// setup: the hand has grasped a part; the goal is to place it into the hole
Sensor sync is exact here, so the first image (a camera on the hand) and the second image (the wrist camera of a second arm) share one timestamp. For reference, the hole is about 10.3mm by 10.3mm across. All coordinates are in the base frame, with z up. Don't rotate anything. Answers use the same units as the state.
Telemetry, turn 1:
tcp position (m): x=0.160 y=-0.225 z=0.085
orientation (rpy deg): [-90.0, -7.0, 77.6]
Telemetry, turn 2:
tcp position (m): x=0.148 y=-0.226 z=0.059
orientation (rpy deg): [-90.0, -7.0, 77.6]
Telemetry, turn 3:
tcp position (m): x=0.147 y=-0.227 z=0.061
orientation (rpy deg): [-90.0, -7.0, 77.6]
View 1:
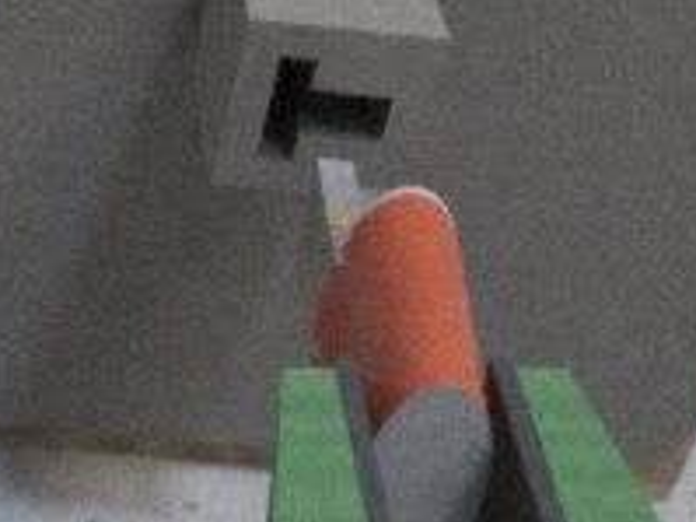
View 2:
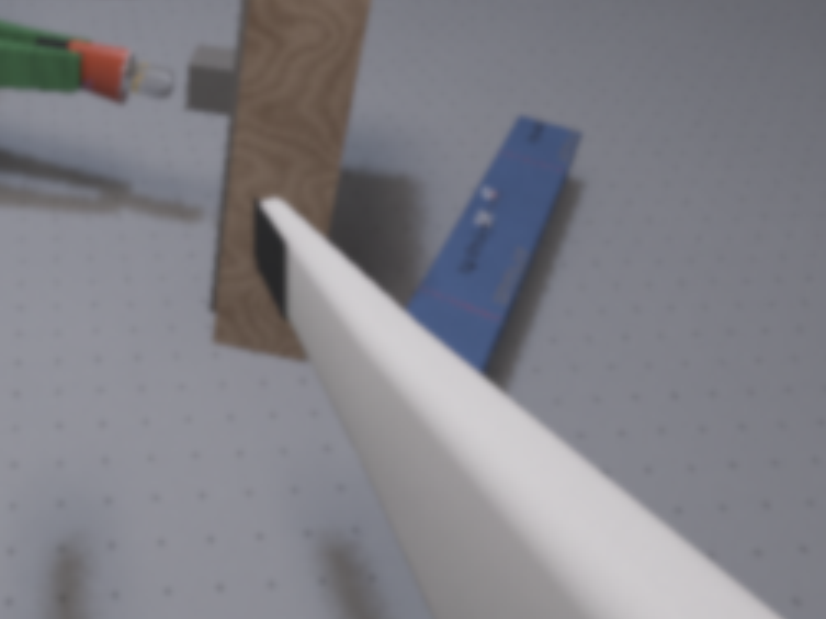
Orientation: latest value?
[-90.0, -7.0, 77.6]
